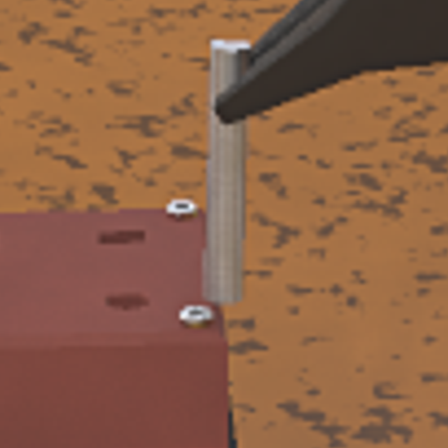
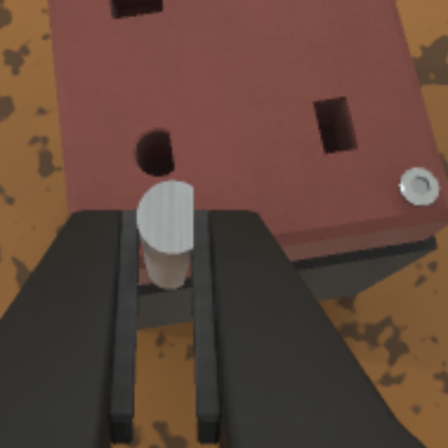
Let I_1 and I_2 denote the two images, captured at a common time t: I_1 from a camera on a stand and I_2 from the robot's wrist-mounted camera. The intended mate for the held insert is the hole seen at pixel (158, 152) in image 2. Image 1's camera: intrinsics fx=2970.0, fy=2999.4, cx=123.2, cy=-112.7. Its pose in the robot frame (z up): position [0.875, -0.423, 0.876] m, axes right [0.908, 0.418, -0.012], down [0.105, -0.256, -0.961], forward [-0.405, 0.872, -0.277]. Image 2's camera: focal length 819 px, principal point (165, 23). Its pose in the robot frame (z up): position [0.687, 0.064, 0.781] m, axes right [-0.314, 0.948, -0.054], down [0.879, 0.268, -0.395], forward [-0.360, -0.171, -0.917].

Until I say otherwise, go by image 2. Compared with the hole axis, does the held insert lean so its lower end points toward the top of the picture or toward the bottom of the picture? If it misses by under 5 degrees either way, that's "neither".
neither

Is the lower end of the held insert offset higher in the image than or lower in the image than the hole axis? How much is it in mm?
18 mm lower

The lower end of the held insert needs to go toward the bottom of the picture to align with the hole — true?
no

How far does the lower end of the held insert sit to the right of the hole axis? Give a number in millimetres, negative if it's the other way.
2

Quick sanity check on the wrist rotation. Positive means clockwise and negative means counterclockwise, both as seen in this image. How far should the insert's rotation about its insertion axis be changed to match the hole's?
-8°

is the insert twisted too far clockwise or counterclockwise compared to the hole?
clockwise
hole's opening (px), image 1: (126, 299)
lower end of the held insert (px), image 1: (223, 297)
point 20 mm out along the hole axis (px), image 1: (125, 199)
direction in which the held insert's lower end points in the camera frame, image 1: [-0.02, 0.97, 0.23]
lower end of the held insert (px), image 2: (169, 264)
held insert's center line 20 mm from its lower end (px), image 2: (170, 249)
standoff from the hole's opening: 0 mm
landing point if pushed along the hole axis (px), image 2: (170, 265)
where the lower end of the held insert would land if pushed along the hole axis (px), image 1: (223, 298)

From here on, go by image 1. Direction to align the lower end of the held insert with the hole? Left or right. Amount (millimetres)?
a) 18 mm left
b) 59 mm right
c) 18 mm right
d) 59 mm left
a

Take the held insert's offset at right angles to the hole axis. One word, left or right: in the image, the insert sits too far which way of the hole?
right
